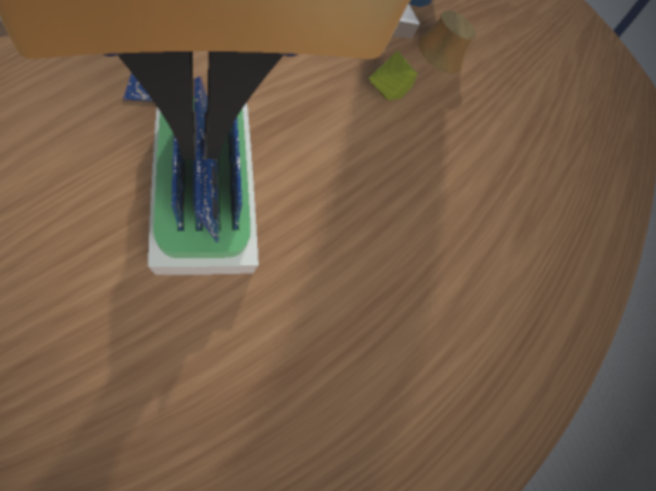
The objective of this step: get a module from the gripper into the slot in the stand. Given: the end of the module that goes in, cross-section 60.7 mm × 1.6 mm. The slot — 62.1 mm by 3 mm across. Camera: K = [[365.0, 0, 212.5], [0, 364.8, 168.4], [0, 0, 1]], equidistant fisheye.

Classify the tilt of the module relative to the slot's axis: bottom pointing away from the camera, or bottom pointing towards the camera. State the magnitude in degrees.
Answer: 0.5 deg towards
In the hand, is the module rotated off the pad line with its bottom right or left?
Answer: right
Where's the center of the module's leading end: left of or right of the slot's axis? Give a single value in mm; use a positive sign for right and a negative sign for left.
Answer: 0.4
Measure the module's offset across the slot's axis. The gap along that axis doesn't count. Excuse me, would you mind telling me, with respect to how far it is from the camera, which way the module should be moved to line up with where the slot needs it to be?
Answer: Farther from the camera
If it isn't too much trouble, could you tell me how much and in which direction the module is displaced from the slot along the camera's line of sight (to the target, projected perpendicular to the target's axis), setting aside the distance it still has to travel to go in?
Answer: 7.6 mm toward the camera
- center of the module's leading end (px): (216, 178)
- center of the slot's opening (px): (215, 168)
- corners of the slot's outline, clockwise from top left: (211, 115), (217, 115), (220, 230), (214, 230)
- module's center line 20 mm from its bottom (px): (207, 158)
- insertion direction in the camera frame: [0.00, 0.44, 0.90]
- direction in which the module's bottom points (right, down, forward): [0.19, 0.44, 0.88]
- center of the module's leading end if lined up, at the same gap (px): (215, 164)
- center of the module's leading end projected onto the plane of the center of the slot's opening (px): (216, 182)
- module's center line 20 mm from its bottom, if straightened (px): (216, 158)
